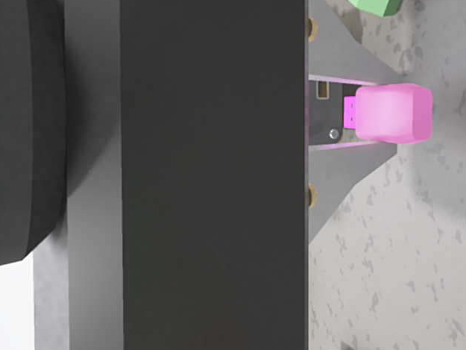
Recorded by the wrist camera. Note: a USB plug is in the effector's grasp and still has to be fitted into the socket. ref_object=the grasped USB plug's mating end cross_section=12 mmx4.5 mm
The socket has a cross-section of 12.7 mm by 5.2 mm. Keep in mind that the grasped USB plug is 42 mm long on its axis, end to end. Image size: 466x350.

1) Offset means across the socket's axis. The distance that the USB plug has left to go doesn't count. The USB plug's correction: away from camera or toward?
Away from the camera.

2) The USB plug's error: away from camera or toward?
Toward the camera.

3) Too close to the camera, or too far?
Too close.

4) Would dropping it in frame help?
No
